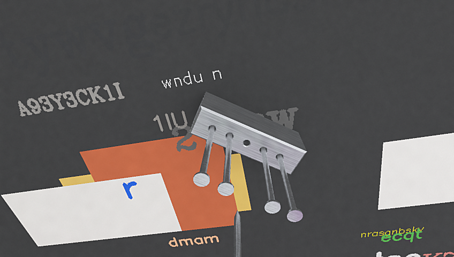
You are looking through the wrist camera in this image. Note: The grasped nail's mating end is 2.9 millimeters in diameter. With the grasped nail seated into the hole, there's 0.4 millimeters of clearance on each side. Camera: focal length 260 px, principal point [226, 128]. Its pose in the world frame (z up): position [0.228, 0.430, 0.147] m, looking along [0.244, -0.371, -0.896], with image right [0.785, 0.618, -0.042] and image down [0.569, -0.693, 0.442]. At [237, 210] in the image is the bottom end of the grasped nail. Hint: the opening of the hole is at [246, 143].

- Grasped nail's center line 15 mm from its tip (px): [237, 237]
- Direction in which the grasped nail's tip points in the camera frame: [0.04, -0.42, 0.91]
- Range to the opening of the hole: 14.1 cm
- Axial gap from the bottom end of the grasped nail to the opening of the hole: 35 mm
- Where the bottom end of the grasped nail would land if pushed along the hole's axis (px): [237, 166]

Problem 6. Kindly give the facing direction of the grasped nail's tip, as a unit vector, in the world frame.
[0.01, -0.02, -1.00]

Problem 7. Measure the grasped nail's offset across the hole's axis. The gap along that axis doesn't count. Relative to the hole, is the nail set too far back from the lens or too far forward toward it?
Too far back from the lens, 15 mm.

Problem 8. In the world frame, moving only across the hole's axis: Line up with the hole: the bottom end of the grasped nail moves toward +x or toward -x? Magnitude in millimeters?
6 mm -x

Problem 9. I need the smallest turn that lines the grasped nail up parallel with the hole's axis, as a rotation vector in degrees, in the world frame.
[1, 1, 0]
